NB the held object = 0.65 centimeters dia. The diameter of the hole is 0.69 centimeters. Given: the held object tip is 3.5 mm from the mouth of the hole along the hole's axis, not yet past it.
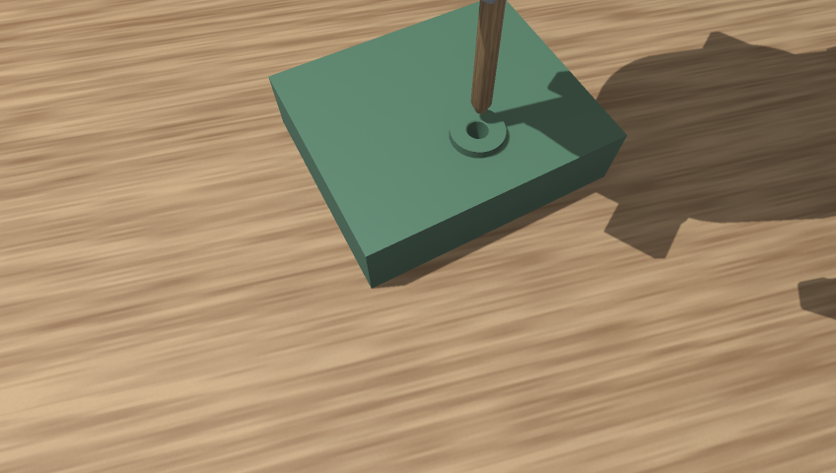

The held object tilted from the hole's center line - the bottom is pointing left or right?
Right
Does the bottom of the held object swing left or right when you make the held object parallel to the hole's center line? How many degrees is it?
2 degrees left
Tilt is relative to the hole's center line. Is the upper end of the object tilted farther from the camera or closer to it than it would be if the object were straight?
farther
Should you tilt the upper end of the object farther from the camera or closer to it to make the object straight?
closer
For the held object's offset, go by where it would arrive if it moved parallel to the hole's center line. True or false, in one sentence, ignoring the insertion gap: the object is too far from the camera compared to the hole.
True, it is too far from the camera.
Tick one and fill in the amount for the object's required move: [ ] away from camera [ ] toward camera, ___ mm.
Toward camera, 4.6 mm
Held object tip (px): [480, 110]
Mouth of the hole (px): [477, 129]
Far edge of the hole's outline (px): [479, 120]
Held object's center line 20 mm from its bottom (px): [486, 59]
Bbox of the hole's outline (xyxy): [467, 120, 488, 138]
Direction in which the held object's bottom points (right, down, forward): [0.01, 0.51, 0.86]
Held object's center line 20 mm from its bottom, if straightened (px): [488, 61]
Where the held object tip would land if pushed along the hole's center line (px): [479, 118]
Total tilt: 3 degrees
